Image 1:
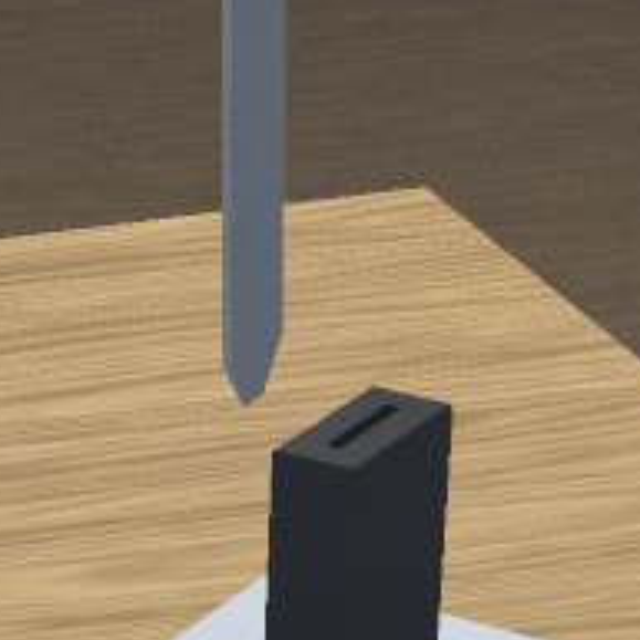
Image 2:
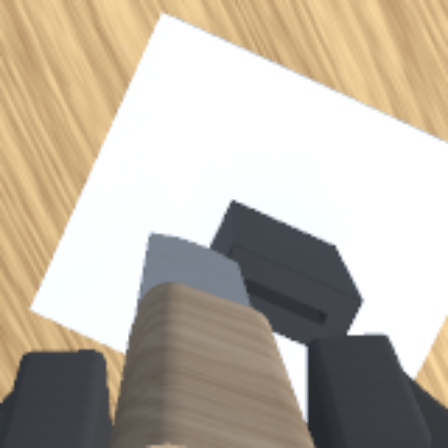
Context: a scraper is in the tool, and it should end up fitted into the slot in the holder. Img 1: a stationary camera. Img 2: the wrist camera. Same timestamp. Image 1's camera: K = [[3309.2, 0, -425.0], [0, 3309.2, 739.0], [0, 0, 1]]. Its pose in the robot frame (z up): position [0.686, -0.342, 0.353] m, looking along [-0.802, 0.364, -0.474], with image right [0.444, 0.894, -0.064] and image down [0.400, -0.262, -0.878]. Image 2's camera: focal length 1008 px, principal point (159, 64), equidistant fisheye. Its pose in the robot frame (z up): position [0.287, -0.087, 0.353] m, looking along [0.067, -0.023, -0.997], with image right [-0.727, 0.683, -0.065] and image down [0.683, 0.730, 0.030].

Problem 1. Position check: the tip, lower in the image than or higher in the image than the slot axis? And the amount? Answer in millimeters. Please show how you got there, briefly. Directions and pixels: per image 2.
Tip at (192, 243), slot at (284, 302)
Gap along the axis ≈ 11.4 mm
Pushed straight in, it lands at (194, 232)
Its miss has a component of 69.8 px up in the image
Scale that way ≈ 4.71 px/mm
Offset = 69.8 / 4.71 = 14.8 mm
So: 14.8 mm higher
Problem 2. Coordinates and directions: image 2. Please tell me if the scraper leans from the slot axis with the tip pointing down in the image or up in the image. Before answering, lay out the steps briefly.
Tip at (192, 243)
50 mm back along its center line: (197, 301)
If it were straight, that would be at (181, 313)
The difference has a component of 11.6 px up in the image
At about 6.6 px/mm, that's 11.6 / 6.6 = 1.8 mm
Its tail end leans asin(1.8 / 50) = 2° that way, so its tip points down in the image
So: Down
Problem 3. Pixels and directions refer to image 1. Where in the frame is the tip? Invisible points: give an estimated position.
(253, 399)
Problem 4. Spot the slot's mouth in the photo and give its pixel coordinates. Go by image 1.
(363, 426)
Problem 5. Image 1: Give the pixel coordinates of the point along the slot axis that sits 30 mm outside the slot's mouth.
(373, 239)
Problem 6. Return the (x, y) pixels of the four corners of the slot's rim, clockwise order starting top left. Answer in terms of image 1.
(324, 445), (386, 403), (402, 407), (340, 449)
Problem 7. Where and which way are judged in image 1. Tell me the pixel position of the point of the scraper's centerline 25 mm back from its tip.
(253, 235)
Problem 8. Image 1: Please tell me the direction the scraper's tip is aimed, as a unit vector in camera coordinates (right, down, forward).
[0.08, 0.90, 0.42]
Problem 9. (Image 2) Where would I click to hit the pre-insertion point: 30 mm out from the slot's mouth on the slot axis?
(294, 345)
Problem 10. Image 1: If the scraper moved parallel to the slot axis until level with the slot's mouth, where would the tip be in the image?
(250, 470)
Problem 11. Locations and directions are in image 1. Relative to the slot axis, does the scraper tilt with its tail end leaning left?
Yes
